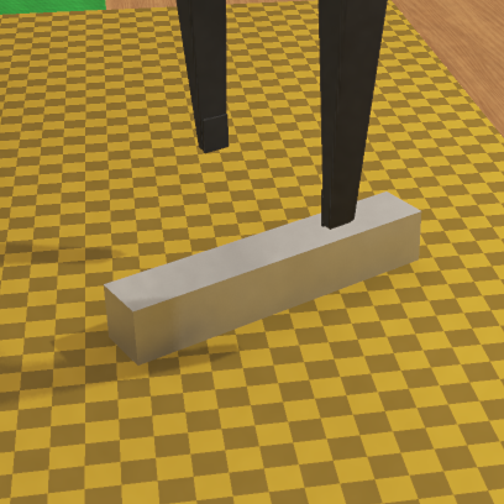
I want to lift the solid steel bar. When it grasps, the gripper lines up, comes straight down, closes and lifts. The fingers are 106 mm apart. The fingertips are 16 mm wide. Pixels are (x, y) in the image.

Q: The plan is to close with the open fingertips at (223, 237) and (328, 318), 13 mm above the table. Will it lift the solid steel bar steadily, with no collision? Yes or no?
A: Yes
